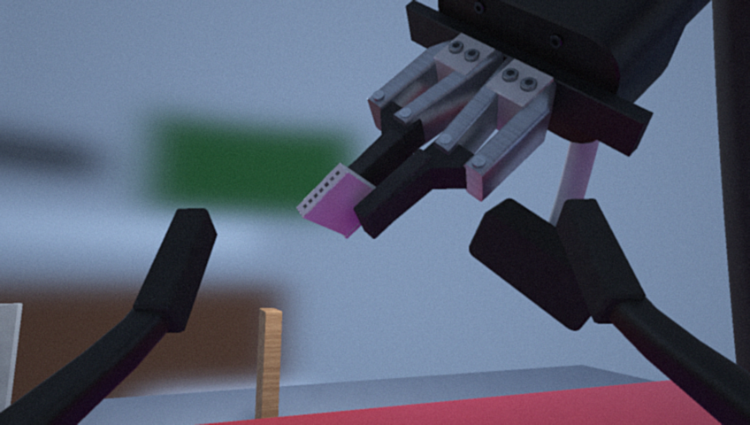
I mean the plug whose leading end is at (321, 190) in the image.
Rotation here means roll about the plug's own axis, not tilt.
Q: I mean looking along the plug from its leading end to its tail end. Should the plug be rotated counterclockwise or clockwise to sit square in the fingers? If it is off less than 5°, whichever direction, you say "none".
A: counterclockwise

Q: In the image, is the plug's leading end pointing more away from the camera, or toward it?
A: toward
